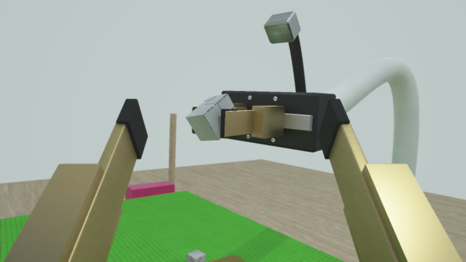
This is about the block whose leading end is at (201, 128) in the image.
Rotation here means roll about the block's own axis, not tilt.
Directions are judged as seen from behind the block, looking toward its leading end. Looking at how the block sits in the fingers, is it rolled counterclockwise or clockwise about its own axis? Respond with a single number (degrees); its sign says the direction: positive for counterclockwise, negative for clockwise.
-11.4
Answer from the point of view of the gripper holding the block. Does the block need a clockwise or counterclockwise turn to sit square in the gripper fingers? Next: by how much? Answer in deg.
counterclockwise, 11.4 degrees
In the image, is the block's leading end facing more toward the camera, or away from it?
toward
